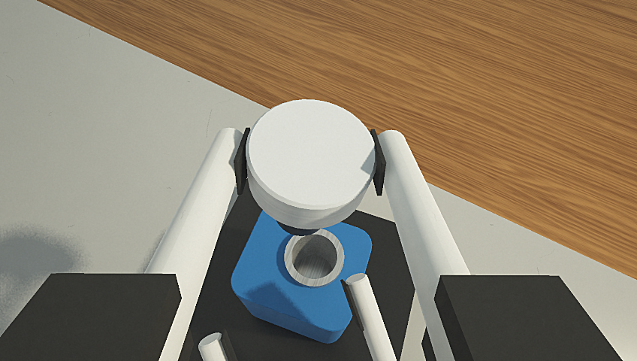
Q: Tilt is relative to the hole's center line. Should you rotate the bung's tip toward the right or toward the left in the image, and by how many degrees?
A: Toward the right, 6°
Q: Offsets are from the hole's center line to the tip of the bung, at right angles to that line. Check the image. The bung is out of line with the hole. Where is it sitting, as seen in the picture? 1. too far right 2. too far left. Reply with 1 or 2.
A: 2
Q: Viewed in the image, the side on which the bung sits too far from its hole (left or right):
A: Left
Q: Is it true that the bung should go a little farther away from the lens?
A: Yes
